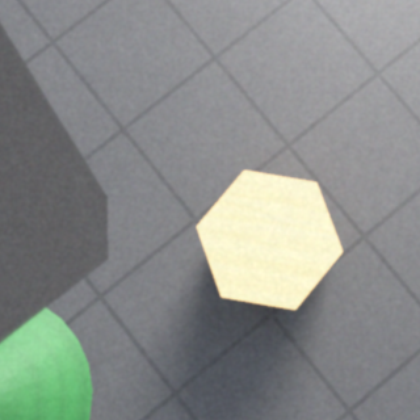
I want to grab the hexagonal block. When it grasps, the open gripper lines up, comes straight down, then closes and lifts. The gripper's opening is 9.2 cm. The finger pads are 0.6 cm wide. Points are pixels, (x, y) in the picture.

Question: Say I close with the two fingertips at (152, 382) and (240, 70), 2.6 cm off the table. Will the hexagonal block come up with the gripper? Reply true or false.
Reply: false
